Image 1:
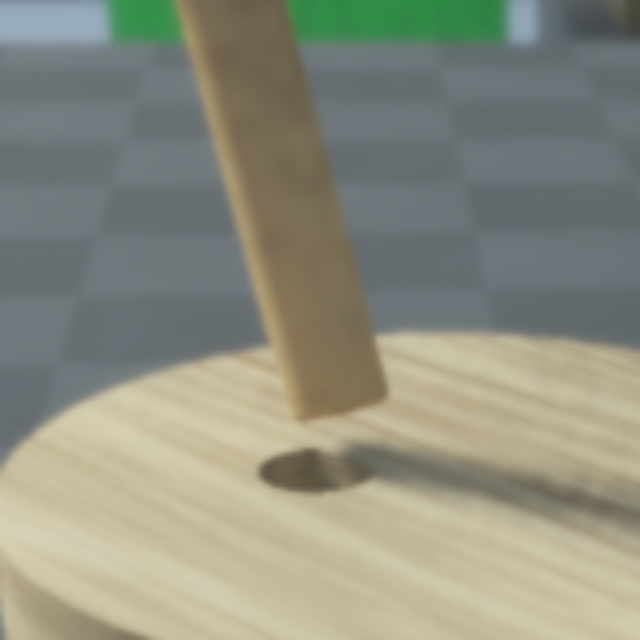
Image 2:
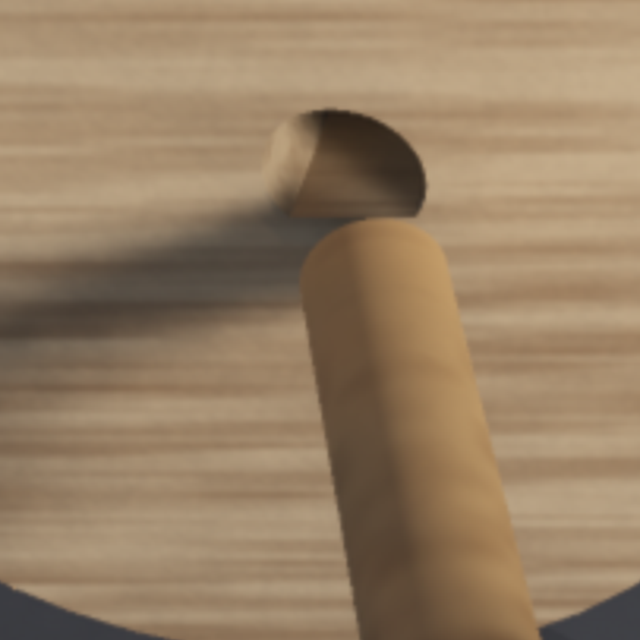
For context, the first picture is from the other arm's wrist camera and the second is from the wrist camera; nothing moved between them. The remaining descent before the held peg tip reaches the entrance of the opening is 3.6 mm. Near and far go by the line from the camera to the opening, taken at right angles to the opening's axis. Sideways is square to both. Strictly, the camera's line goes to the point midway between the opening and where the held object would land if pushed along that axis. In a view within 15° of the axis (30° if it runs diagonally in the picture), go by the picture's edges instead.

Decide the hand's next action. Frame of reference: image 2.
Swing the held peg's rear end 17° to the left and 8° further from the camera, pivoting on its leading end. Roll it 3° anticlockwise, as seen from its rear end. Shift the held peg 3.4 mm to the left and 3.3 mm nearer to the camera. Then push it straight in.
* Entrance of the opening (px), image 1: (317, 470)
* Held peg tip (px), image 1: (343, 409)
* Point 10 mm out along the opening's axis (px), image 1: (311, 351)
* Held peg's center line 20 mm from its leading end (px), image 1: (277, 163)
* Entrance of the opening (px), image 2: (344, 176)
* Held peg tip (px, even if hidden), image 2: (373, 273)
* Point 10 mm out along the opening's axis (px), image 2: (305, 284)
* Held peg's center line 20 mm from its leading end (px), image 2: (420, 496)
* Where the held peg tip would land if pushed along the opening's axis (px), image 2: (385, 235)
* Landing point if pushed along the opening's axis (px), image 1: (345, 450)
